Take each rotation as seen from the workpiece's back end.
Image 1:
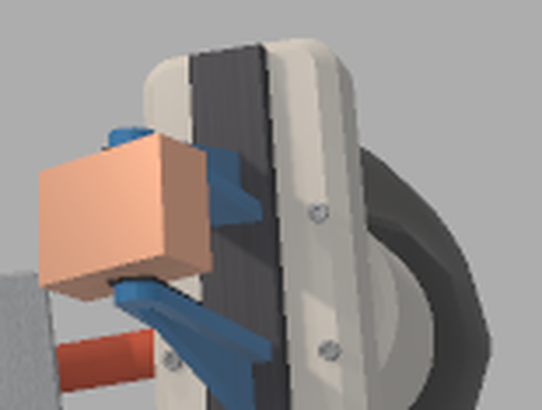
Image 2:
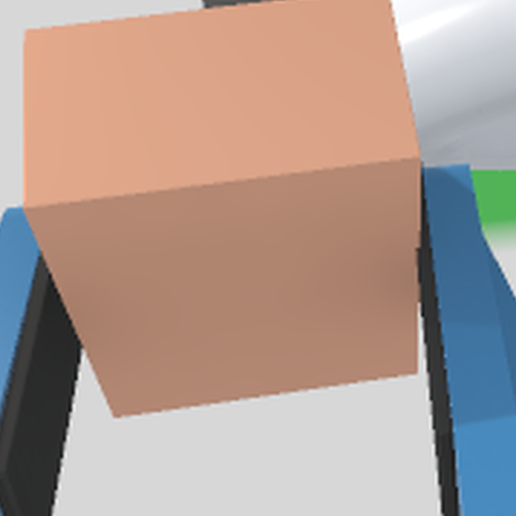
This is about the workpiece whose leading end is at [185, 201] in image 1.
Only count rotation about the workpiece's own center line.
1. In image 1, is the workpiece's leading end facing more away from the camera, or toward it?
toward
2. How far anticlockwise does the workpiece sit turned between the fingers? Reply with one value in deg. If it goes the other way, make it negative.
4
